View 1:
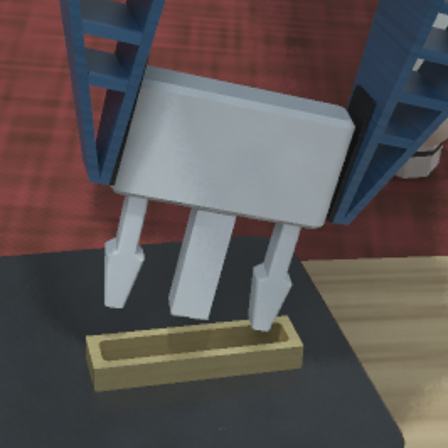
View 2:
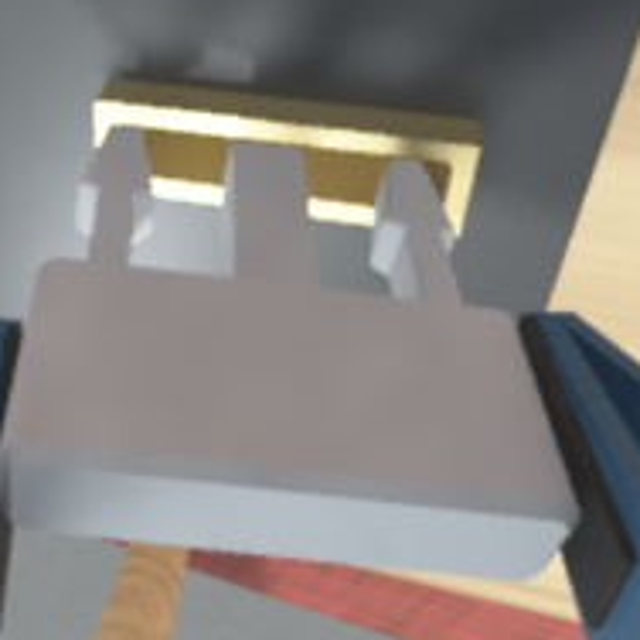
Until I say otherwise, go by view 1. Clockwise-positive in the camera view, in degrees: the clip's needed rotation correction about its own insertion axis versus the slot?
-8°

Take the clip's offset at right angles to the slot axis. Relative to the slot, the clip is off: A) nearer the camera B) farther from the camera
B

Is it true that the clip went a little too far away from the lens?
Yes

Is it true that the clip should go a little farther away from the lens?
No

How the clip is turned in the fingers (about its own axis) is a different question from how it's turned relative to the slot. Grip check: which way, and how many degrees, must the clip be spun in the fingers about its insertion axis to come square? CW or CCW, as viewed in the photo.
CCW 8°

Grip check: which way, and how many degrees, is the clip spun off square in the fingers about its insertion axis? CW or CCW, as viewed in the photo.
CW 8°

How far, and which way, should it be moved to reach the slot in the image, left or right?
2 mm right

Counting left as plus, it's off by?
2 mm

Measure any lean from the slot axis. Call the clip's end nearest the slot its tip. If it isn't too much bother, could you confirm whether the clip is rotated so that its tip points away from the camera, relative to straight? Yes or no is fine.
No

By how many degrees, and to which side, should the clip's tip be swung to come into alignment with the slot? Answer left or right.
12 degrees, right
